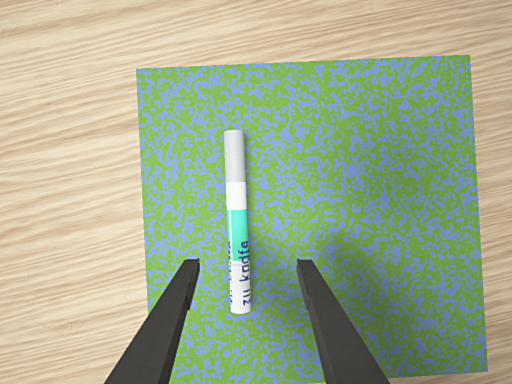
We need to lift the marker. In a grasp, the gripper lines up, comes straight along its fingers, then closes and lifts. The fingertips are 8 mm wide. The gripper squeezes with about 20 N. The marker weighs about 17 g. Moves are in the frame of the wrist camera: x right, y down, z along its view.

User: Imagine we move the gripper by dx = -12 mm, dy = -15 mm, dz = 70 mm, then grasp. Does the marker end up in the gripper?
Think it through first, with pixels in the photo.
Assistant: Open fingertips: (200, 222) and (267, 222)
Their height above the table: 23 mm
Way in: clear.
Between the pads: nothing. They close 6 mm short of it.
Answer: No

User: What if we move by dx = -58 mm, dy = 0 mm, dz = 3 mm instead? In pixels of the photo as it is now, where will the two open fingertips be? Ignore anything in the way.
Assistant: (90, 262) and (185, 263)

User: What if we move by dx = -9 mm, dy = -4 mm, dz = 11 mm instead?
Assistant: (186, 252) and (276, 252)
